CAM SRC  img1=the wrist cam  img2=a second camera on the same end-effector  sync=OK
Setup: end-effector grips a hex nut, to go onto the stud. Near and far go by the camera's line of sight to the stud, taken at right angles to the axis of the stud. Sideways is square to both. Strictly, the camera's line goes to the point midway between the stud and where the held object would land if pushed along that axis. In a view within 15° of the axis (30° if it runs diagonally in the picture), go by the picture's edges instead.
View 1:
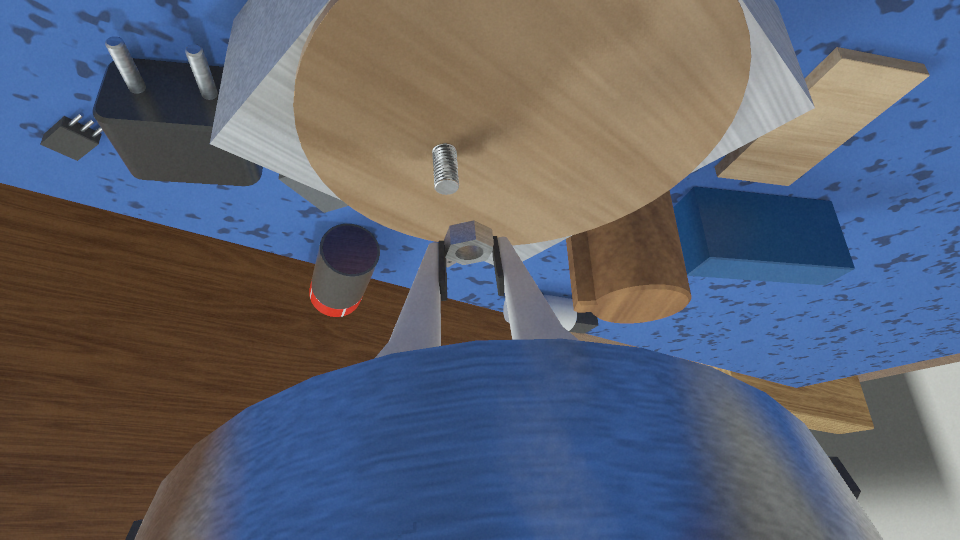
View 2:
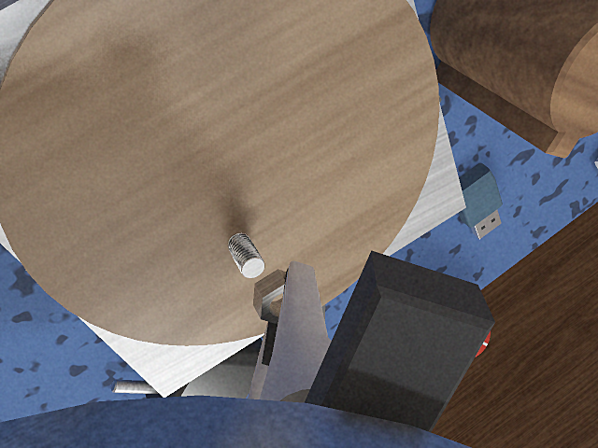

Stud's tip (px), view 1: (446, 187)
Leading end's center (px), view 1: (467, 233)
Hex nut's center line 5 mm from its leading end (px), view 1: (469, 252)
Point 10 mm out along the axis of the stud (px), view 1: (449, 223)
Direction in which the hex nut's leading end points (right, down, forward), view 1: [-0.08, -0.88, 0.47]
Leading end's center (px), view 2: (275, 289)
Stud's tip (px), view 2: (253, 268)
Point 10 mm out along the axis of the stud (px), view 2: (268, 294)
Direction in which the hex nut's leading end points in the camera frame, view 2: [-0.39, -0.52, 0.76]
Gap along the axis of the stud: 13.6 mm
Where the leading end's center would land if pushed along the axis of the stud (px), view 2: (254, 253)
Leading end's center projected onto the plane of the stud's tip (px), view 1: (463, 183)
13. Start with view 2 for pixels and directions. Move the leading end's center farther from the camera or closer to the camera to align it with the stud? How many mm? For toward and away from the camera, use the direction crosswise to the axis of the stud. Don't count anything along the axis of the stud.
Farther, 3.7 mm
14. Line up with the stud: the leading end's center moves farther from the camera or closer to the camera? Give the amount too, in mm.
Farther, 3.7 mm
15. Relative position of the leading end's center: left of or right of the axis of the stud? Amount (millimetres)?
Right, 1.8 mm
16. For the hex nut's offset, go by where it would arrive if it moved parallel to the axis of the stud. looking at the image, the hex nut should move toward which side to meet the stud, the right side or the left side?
the left side
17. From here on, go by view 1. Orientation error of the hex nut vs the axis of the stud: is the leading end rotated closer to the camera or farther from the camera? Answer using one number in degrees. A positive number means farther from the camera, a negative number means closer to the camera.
0
